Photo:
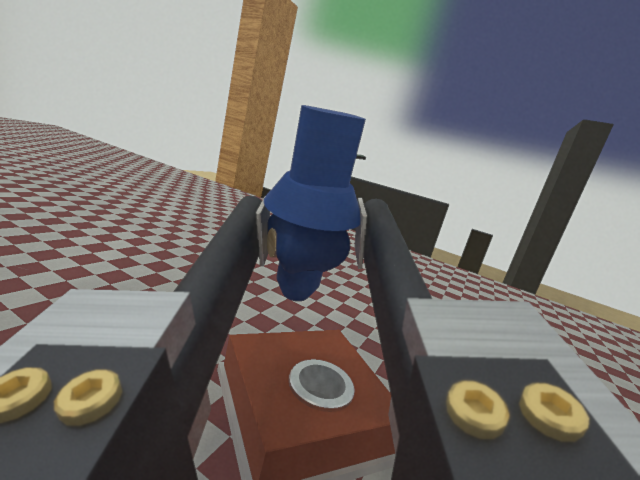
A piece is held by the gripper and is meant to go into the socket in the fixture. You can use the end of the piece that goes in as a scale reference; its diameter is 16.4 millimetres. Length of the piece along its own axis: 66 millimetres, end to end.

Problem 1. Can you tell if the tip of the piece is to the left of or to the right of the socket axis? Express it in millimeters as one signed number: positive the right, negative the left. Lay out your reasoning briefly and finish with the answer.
Tip at [295, 293], socket at [322, 380]
Gap along the axis ≈ 24.6 mm
Pushed straight in, it lands at [282, 347]
Its miss has a component of 47.2 px to the left
Scale that way ≈ 2.64 px/mm
Offset = 47.2 / 2.64 = 17.9 mm
=> -17.9

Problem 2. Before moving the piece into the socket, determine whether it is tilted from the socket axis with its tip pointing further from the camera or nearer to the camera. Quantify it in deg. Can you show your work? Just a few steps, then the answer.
If it were straight, the piece would be seen about 65° from end-on
It's seen about 55° from end-on
Its top leans 65 - 55 = 10° nearer to the camera, so its tip points further from the camera
=> 10° further

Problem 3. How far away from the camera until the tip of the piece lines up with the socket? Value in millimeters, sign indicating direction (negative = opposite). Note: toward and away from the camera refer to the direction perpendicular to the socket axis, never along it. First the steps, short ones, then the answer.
Tip at [295, 293], socket at [322, 380]
Gap along the axis ≈ 24.6 mm
Pushed straight in, it lands at [282, 347]
Its miss has a component of 20.6 px further from the camera
Scale that way ≈ 1.66 px/mm
Offset = 20.6 / 1.66 = 12.4 mm
=> -12.4

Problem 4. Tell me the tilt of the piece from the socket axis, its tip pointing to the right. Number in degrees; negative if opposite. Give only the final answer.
1

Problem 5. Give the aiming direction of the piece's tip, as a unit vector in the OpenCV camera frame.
[-0.21, 0.88, 0.43]

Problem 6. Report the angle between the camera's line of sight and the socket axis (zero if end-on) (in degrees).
52

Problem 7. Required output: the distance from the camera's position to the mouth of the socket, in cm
12.9 cm

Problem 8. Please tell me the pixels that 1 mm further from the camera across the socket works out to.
1.9

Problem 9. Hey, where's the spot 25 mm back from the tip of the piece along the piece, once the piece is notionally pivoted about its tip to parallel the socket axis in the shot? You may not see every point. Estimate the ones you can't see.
[310, 230]

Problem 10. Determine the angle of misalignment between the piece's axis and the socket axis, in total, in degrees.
10
